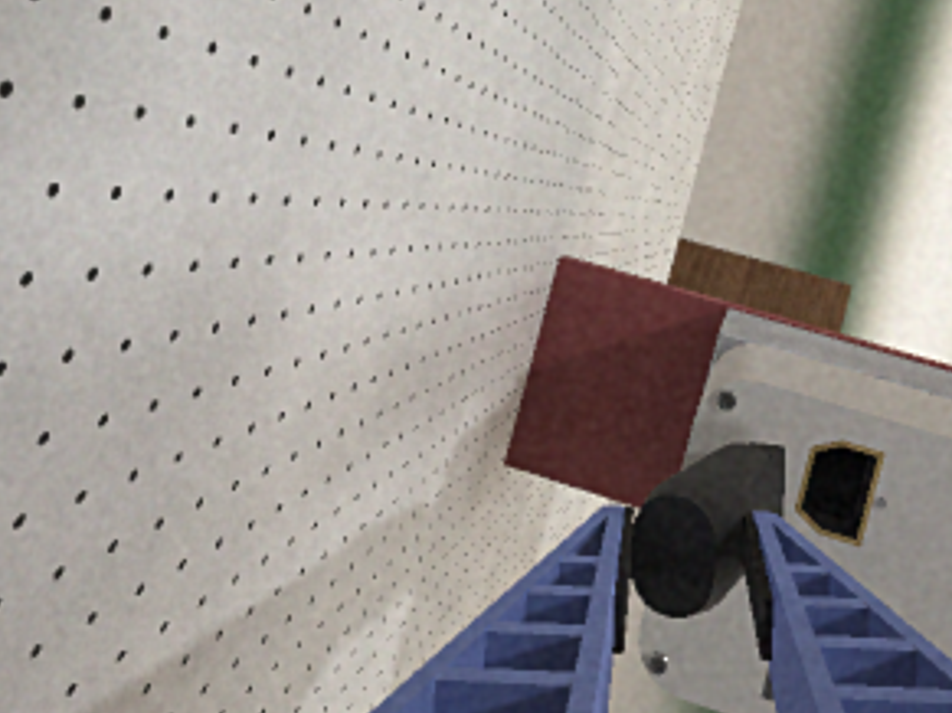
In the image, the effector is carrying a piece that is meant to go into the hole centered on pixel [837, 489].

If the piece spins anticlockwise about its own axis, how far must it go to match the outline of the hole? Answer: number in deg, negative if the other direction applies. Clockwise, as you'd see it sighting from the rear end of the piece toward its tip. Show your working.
Across its tip, its midline runs from (754, 529) to (757, 442)
Matched to the hole, that would run from (745, 526) to (766, 444)
So it's rolled about 13° anticlockwise
Answer: -13

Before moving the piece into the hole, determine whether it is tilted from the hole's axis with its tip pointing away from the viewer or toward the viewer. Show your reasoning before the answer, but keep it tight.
Tip at (756, 485)
50 mm back along its center line: (673, 554)
If it were straight, that would be at (750, 590)
The difference has a component of 33.4 px toward the viewer
At about 6.98 px/mm, that's 33.4 / 6.98 = 4.8 mm
Its rear end leans asin(4.8 / 50) = 6° that way, so its tip points away from the viewer
Answer: Away

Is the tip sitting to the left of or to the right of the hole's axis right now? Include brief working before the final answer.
Tip at (756, 485), hole at (837, 489)
Gap along the axis ≈ 6.4 mm
Pushed straight in, it lands at (756, 476)
Its miss has a component of 79.5 px to the left
Scale that way ≈ 4.95 px/mm
Offset = 79.5 / 4.95 = 16.1 mm
Answer: Left

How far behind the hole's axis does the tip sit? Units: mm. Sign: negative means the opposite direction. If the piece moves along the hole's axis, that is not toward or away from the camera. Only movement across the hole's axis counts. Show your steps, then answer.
Tip at (756, 485), hole at (837, 489)
Gap along the axis ≈ 6.4 mm
Pushed straight in, it lands at (756, 476)
Its miss has a component of 15.8 px toward the viewer
Scale that way ≈ 5.01 px/mm
Offset = 15.8 / 5.01 = 3.2 mm
Answer: -3.2

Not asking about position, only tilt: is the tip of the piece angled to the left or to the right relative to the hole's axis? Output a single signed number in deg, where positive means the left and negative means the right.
-13

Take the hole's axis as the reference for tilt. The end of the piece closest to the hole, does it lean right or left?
It leans right.
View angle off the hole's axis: 17 deg
